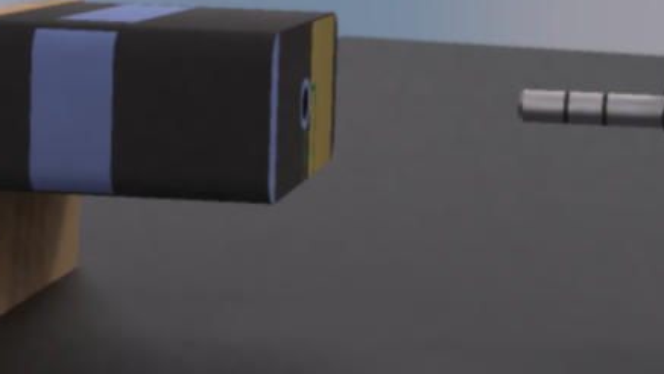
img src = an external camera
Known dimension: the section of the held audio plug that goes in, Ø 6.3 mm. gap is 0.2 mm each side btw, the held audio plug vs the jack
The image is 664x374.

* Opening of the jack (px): (305, 103)
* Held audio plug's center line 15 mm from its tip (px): (595, 109)
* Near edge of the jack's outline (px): (302, 103)

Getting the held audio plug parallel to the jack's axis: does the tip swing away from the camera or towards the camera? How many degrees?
3° towards
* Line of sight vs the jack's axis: 80°
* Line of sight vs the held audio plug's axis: 84°
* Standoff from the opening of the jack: 41.5 mm

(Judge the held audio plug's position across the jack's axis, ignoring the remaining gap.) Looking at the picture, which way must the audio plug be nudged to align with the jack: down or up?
Down

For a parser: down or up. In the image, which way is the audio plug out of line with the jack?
up
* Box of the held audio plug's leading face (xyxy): [518, 94, 520, 116]
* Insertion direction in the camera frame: [-1.00, -0.04, 0.07]
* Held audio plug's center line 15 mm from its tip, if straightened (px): (595, 109)

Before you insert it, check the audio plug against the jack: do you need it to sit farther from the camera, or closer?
Closer

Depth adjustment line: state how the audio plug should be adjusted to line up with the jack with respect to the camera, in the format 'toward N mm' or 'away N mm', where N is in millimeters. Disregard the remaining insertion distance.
toward 6.2 mm
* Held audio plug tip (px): (519, 105)
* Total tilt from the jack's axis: 3°
